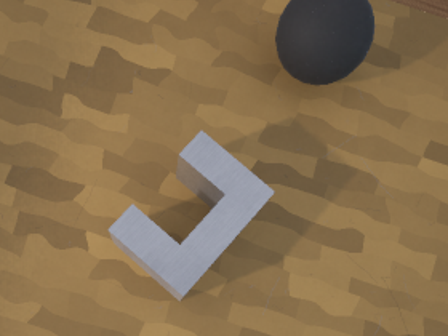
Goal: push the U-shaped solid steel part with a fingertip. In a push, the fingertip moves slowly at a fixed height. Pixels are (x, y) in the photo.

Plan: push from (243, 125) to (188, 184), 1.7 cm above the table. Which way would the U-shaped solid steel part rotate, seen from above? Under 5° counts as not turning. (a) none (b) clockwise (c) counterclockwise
c
